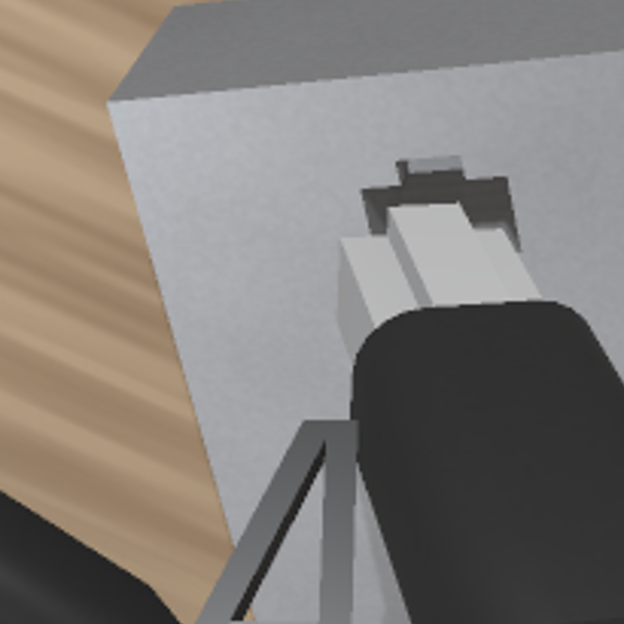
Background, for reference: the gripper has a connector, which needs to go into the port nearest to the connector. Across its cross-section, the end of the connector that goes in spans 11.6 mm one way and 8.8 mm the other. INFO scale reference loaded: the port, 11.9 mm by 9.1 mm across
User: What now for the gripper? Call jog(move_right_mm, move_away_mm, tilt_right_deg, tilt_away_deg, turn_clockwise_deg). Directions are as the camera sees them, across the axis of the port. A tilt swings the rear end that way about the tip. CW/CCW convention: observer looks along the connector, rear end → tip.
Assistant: jog(0.4, 5.3, -21, 9, -14)

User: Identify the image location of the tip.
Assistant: (418, 273)

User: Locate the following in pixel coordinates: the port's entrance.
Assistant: (440, 220)

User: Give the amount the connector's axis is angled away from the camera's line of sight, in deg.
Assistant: 31.7

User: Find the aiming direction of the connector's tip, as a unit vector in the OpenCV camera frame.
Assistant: [-0.22, -0.39, 0.89]

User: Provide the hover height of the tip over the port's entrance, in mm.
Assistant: 16

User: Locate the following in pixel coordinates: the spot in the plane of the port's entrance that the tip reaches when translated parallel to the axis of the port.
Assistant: (454, 163)

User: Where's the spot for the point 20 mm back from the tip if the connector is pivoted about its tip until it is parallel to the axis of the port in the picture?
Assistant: (363, 447)

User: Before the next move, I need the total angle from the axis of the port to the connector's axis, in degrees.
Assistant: 22.7
